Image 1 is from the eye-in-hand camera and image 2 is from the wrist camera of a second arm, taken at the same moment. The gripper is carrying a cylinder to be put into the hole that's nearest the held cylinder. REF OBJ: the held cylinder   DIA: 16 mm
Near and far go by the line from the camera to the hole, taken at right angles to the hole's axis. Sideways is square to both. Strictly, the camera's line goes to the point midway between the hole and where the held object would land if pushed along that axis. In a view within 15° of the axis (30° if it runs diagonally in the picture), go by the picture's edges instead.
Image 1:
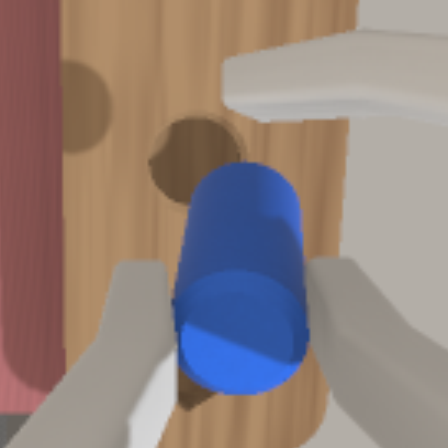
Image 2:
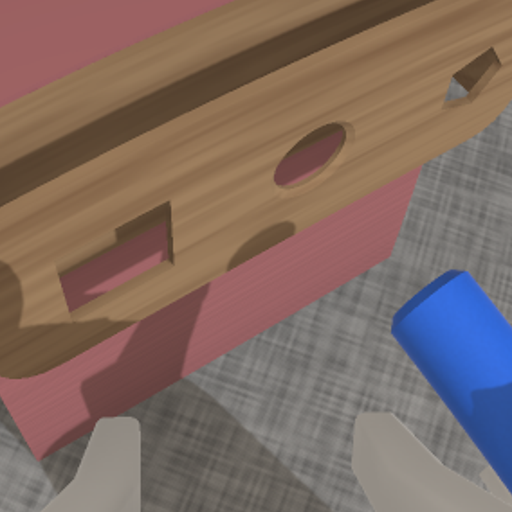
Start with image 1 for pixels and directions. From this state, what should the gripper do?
Swing the cylinder's tail end 9 degrees right, pivoting on its tip. Shift the cylinder 5 mm left and 2 mm away from the camera. Then guide it straight in.
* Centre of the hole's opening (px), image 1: [195, 163]
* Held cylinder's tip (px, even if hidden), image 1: [244, 209]
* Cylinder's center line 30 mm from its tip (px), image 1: [239, 308]
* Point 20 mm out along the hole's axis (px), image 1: [205, 201]
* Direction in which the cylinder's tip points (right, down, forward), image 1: [0.13, -0.37, 0.92]
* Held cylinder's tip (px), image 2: [422, 294]
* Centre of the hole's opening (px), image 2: [313, 160]
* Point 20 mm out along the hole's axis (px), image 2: [383, 240]
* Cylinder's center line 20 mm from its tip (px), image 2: [499, 393]
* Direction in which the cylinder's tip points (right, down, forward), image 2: [-0.57, -0.79, 0.23]
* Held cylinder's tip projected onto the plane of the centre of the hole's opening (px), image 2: [301, 153]
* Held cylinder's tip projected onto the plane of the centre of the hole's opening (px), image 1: [220, 145]

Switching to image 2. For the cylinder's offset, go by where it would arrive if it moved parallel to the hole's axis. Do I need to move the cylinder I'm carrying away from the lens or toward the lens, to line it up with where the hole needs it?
I need to move it away from the lens.

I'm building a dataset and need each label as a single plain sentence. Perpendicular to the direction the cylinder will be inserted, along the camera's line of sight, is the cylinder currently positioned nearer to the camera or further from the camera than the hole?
It is positioned nearer to the camera.

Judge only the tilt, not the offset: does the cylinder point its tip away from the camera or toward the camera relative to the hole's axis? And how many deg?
Toward, 9 degrees

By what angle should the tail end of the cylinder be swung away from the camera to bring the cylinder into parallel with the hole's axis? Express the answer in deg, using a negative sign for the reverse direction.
-9
